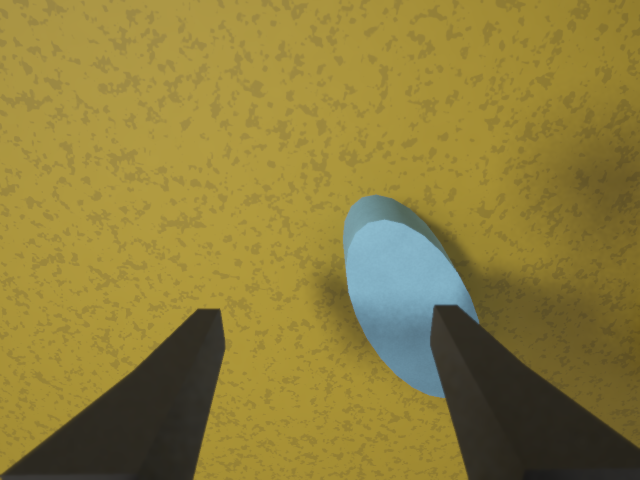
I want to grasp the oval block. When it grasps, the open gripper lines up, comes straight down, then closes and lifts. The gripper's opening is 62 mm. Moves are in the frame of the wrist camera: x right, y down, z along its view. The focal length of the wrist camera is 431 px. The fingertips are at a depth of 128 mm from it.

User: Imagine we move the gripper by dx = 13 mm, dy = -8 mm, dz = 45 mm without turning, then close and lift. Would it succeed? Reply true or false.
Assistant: false

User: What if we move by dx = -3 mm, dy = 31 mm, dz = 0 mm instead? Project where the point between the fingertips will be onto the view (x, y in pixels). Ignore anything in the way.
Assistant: (317, 429)

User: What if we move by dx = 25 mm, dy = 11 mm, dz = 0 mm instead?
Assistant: (410, 360)

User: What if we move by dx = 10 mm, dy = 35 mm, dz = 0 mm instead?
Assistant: (361, 444)
